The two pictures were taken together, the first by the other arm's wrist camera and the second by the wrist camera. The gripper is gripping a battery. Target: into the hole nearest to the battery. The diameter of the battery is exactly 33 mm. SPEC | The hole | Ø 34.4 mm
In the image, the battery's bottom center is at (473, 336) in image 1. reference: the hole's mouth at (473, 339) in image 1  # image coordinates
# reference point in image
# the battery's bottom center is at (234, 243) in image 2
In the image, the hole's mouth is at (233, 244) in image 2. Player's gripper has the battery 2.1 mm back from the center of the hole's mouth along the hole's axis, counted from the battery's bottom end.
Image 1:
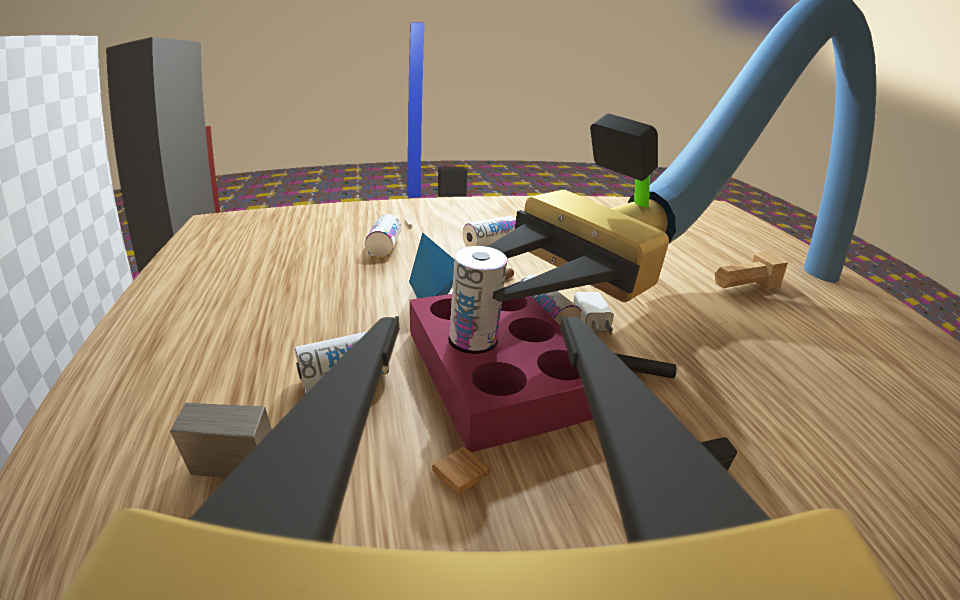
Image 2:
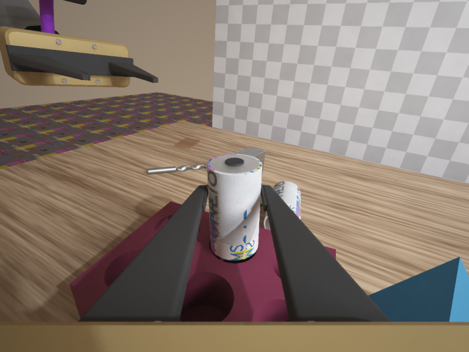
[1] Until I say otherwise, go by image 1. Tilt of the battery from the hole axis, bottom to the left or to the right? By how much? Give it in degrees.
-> 2.3° left
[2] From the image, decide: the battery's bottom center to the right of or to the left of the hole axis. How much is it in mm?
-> 0 mm
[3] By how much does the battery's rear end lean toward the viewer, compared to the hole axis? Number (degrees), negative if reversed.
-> 3.6
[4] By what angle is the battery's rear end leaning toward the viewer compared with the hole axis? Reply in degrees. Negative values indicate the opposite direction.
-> 3.6
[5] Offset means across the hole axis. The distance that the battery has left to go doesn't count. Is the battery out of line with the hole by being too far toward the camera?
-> No
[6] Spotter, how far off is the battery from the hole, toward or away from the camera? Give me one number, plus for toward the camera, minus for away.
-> -1 mm
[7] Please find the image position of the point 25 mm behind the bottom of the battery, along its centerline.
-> (476, 305)
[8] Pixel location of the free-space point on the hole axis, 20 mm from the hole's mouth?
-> (474, 314)
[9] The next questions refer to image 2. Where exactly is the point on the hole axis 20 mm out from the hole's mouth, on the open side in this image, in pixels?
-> (235, 221)
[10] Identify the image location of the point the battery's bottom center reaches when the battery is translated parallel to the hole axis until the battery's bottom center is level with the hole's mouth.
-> (234, 245)
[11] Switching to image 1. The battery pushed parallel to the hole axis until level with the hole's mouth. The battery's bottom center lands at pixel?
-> (473, 338)
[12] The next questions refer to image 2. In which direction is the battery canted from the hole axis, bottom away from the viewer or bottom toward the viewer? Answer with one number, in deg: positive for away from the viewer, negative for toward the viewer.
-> -0.5
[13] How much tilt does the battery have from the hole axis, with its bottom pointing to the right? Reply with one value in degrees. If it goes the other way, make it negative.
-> 4.2
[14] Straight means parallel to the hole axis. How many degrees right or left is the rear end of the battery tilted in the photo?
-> 4.2° left.
